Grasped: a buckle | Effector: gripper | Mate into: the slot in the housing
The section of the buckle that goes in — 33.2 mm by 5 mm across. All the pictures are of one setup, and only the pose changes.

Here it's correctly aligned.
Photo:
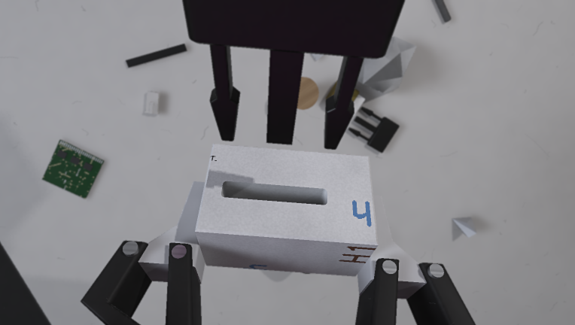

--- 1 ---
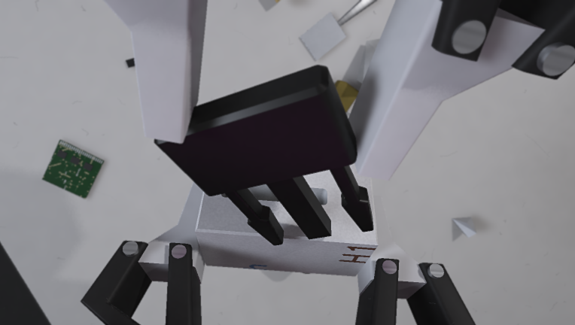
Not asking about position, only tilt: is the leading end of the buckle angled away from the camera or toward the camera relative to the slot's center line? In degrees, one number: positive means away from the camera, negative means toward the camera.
0
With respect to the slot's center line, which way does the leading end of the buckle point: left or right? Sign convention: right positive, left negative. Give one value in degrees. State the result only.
29
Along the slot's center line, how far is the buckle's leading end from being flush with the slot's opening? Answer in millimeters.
7.3 mm

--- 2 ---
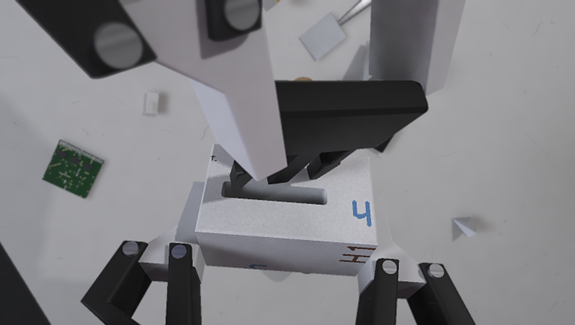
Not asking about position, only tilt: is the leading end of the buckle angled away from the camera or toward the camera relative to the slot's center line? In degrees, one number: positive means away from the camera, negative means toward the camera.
12
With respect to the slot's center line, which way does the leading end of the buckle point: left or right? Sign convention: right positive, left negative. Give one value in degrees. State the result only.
-17
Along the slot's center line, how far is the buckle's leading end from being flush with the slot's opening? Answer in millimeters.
4.2 mm

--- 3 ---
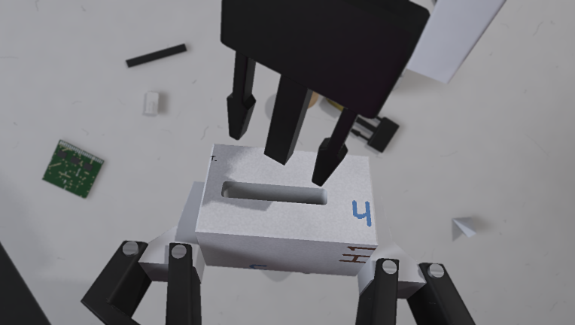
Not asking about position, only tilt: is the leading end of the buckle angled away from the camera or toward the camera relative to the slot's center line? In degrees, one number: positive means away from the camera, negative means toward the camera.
-1
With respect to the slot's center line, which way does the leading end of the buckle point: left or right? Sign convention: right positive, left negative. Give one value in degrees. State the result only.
-6
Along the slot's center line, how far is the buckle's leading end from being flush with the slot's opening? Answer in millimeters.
20.0 mm

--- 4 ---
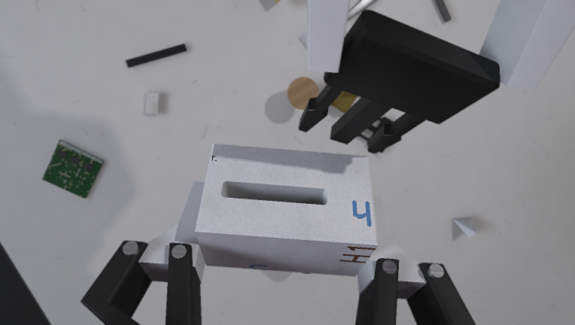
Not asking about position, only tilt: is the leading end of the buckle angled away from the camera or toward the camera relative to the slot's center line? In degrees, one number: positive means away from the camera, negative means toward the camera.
13
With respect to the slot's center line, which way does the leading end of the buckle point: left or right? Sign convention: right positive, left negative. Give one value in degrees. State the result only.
-17
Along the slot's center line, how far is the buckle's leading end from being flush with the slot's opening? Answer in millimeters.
4.7 mm

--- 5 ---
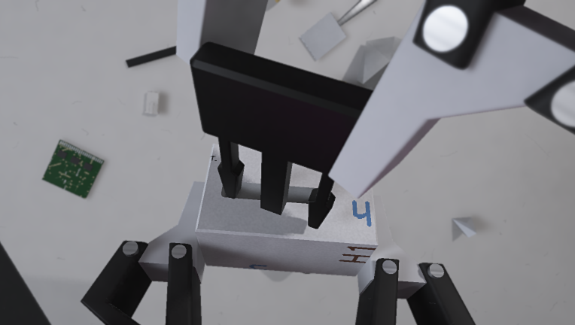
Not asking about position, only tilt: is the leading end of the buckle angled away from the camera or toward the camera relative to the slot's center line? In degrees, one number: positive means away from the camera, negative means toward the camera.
0
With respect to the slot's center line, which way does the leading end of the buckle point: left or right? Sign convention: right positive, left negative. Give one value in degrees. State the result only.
0
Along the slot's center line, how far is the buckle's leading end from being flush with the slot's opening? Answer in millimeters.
5.0 mm

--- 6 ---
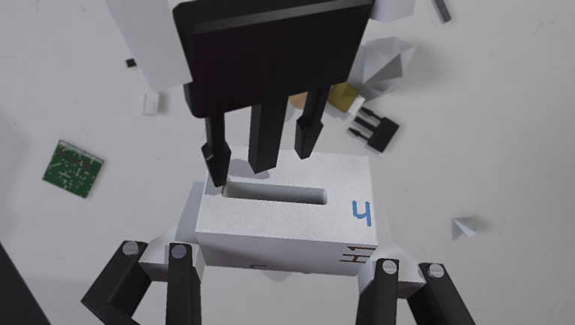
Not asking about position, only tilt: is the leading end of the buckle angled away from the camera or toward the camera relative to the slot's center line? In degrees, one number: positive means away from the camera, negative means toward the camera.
0
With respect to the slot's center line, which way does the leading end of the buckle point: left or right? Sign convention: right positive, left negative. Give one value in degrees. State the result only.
-3
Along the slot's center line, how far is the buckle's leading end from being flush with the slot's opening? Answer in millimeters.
15.4 mm
